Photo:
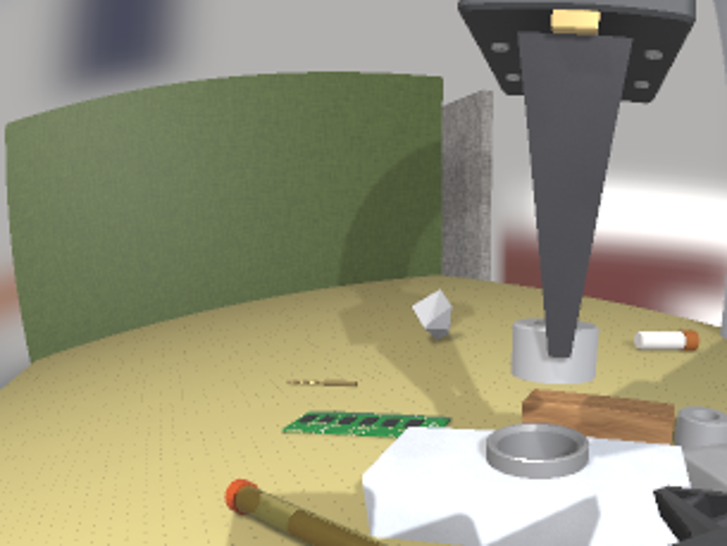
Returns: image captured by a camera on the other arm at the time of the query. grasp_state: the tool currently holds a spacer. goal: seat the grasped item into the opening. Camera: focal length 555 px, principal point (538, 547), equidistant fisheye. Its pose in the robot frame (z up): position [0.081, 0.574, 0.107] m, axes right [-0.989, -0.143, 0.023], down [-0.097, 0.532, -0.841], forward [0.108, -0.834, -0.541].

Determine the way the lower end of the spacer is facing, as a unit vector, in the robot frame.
[0.02, 0.03, -1.00]
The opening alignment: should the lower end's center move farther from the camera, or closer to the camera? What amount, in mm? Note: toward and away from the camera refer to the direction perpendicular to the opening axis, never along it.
Can't tell exactly from this view: probably between 4.0 mm closer and 7.0 mm farther. I'd look again from closer, or from another side.
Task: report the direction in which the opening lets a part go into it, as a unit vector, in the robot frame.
[0.00, 0.00, -1.00]
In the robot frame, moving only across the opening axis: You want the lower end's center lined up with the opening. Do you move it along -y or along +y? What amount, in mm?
Hard to tell from this view: probably between 3.0 mm -y and 7.0 mm +y. A closer look or another angle would help.
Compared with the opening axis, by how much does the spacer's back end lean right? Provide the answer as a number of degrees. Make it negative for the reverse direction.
1.3
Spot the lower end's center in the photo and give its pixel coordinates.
(553, 373)
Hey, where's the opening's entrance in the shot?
(537, 440)
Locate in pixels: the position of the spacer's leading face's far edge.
(553, 365)
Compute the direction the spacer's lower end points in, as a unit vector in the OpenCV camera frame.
[-0.05, 0.86, 0.51]
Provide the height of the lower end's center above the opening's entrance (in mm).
25.0 mm
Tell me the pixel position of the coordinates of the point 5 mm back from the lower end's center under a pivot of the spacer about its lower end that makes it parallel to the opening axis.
(553, 360)
